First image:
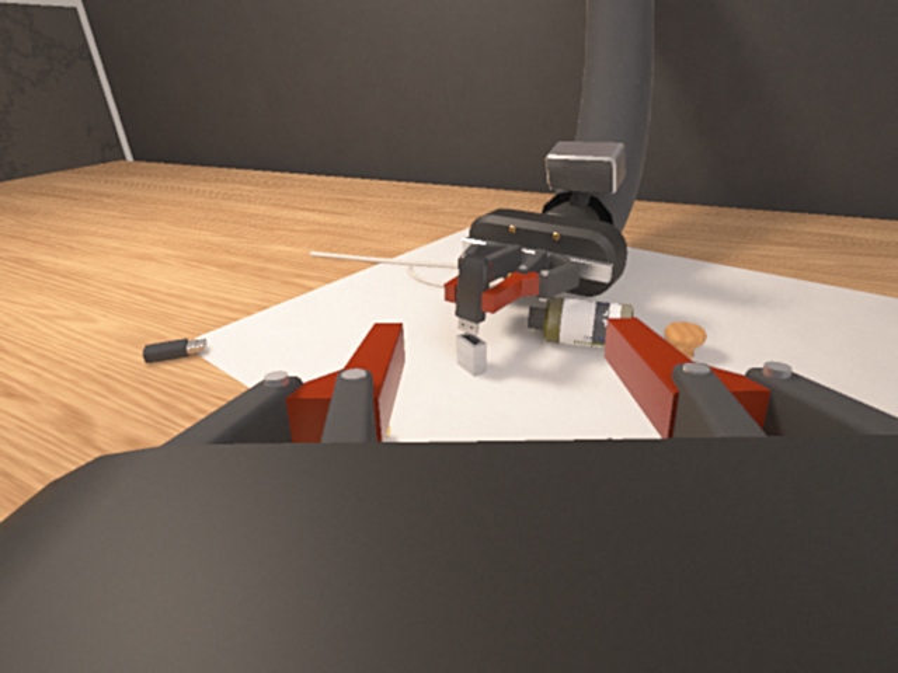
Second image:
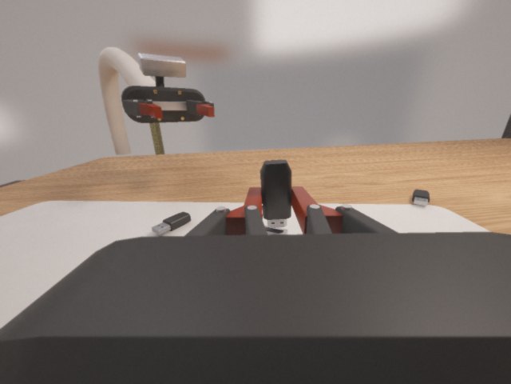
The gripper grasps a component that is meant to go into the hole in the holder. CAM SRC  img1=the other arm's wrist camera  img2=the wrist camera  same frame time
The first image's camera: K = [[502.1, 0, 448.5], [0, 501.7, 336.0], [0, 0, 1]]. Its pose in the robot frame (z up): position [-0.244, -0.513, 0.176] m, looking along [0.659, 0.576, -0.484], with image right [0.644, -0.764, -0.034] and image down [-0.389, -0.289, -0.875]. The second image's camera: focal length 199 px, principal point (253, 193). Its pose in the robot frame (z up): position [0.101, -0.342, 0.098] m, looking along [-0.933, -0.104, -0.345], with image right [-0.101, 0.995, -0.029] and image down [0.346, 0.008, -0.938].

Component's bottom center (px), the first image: (468, 331)
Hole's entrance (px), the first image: (471, 339)
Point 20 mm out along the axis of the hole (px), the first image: (470, 310)
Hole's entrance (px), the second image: (273, 230)
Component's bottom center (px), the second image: (277, 225)
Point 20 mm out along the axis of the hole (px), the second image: (273, 205)
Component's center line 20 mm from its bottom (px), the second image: (276, 201)
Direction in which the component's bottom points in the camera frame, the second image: [0.08, 0.89, 0.46]
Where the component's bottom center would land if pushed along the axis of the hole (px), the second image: (277, 231)
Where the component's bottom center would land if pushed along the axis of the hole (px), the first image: (468, 337)

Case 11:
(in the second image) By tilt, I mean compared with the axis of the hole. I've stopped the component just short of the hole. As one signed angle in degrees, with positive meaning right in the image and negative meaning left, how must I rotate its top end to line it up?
2°

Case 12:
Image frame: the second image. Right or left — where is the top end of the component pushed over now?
It is pushed over to the left.

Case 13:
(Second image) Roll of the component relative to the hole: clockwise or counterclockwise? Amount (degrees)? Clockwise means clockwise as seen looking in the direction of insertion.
22° counterclockwise

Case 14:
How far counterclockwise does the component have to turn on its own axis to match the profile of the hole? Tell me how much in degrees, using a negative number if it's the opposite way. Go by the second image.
-22

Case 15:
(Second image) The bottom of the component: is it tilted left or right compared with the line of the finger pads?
Right

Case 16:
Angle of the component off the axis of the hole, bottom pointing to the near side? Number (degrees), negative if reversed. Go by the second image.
-7
